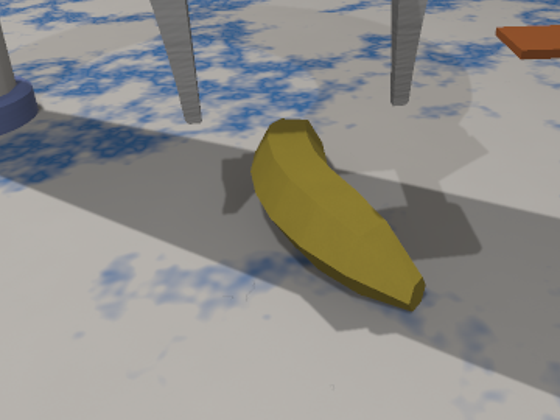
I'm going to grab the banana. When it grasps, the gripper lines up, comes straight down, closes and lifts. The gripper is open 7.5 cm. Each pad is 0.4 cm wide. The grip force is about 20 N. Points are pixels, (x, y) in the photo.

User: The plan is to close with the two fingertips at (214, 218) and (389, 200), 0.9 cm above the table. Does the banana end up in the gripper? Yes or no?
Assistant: Yes
